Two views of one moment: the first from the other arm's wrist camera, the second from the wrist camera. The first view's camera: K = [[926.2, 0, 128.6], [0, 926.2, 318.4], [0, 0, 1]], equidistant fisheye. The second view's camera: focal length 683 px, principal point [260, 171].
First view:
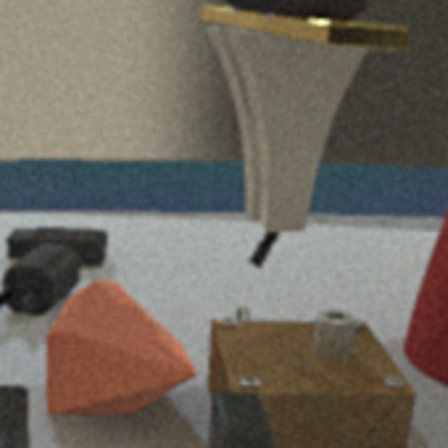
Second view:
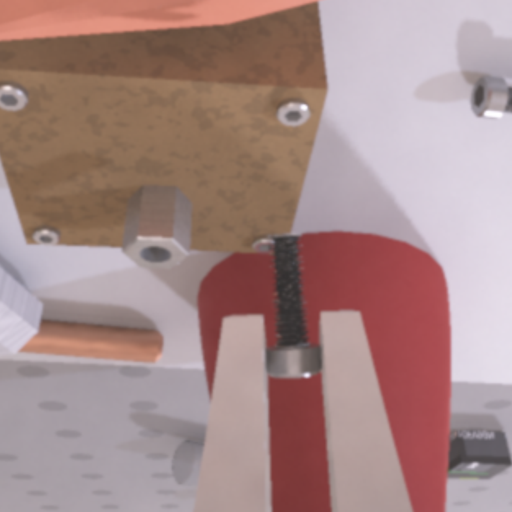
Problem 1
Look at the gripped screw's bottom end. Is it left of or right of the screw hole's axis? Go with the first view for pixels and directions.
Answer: Left
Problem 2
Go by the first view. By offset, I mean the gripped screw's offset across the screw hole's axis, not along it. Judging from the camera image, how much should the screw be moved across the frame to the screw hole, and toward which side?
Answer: 28.6 mm toward the right
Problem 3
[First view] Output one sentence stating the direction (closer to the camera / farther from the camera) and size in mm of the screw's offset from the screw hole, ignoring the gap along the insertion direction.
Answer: The screw is 16.9 mm farther from the camera.
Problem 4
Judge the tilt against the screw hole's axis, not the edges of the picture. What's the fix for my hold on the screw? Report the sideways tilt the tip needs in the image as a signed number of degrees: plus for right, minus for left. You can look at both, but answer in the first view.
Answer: 27°
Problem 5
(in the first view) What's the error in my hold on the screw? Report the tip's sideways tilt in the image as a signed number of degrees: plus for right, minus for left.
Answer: -27°
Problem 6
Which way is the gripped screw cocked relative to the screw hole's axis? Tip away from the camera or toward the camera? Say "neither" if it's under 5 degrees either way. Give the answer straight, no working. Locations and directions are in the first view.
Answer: Toward
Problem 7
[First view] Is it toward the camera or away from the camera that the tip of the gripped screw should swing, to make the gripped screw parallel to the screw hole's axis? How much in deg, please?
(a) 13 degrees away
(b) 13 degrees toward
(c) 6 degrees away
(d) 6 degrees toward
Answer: a
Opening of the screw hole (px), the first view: [336, 315]
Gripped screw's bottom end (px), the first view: [253, 265]
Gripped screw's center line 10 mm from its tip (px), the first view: [269, 239]
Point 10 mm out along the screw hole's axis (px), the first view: [339, 286]
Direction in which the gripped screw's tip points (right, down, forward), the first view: [-0.50, 0.84, 0.20]
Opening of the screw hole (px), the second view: [155, 254]
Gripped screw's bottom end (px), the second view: [284, 234]
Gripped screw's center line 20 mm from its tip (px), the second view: [293, 355]
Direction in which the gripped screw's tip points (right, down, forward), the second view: [-0.07, -0.99, 0.14]
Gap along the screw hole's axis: 9.4 mm
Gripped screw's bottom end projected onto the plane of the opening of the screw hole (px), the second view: [282, 189]
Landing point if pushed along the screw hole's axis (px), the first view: [251, 291]
